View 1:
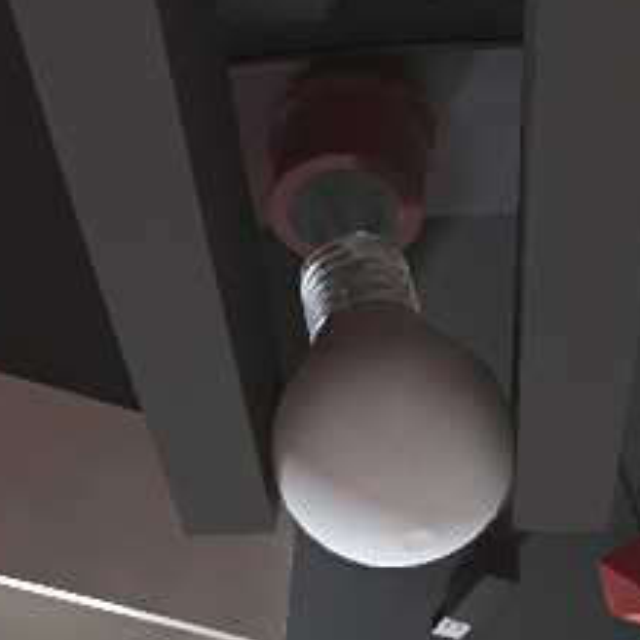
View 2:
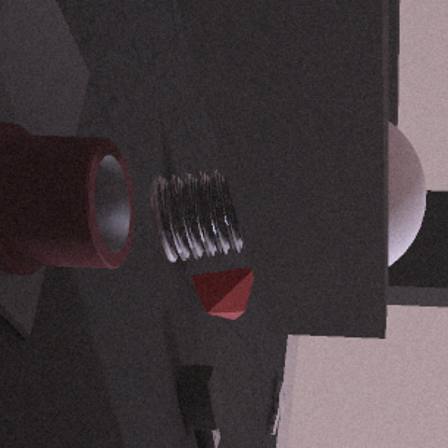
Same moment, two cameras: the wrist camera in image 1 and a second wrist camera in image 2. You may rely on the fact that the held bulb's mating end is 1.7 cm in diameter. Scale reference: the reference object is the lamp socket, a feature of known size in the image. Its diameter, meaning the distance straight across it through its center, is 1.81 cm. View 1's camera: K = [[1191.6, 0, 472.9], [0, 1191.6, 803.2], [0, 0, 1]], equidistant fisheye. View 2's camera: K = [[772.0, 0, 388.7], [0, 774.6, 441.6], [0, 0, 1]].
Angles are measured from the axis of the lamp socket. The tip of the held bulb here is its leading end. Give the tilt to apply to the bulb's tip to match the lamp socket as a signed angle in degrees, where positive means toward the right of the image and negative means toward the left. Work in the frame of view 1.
+12°
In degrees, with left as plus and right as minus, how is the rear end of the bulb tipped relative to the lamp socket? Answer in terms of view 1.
-12°
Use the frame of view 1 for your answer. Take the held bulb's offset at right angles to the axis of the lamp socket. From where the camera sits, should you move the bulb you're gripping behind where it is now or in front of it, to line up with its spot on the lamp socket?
In front
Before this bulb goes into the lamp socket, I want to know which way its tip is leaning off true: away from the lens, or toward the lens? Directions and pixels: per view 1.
Away from the lens
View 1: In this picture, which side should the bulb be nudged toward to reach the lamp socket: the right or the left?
It should be nudged toward the left.
